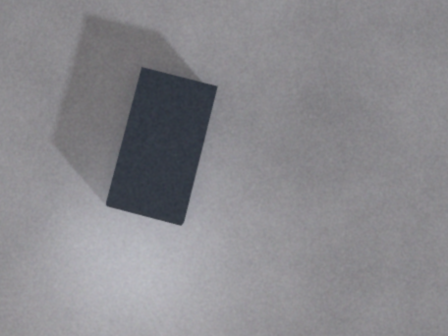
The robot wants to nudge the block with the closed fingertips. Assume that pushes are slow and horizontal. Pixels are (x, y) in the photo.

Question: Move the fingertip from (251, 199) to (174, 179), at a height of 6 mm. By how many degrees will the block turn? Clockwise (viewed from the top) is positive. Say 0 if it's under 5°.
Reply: 28
